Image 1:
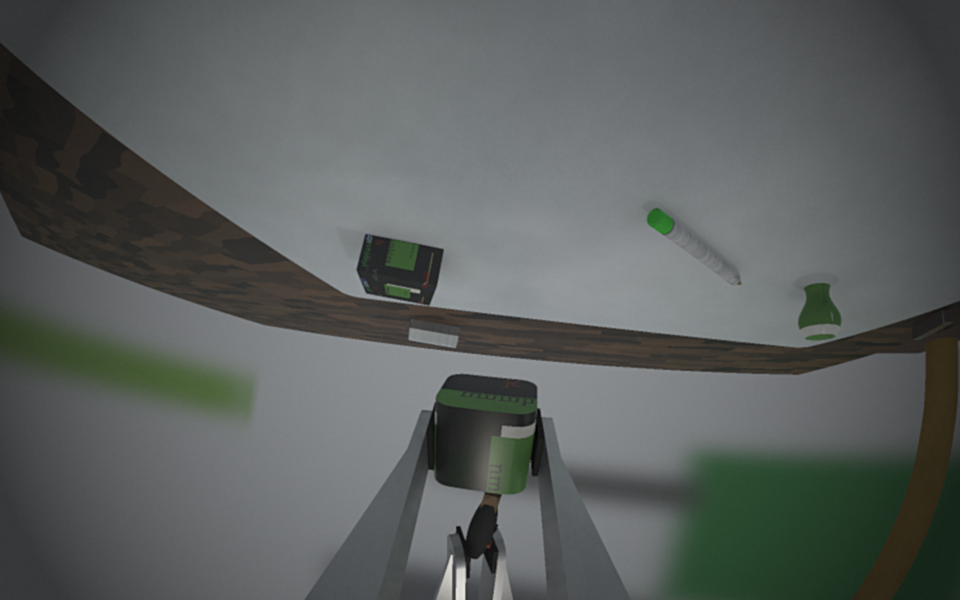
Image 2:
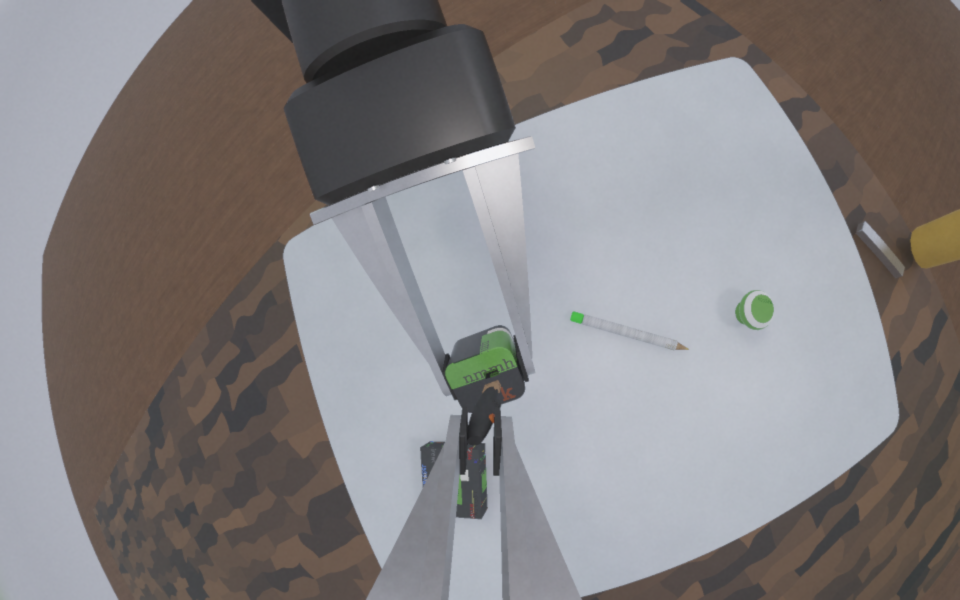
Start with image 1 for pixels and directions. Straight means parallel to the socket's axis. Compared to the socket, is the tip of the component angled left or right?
Right.
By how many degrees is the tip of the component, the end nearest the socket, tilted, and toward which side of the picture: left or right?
9° to the right
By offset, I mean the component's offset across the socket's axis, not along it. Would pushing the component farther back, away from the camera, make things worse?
Yes
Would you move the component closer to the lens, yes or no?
Yes
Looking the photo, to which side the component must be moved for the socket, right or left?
Left
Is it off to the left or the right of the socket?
right
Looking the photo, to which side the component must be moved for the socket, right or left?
Left
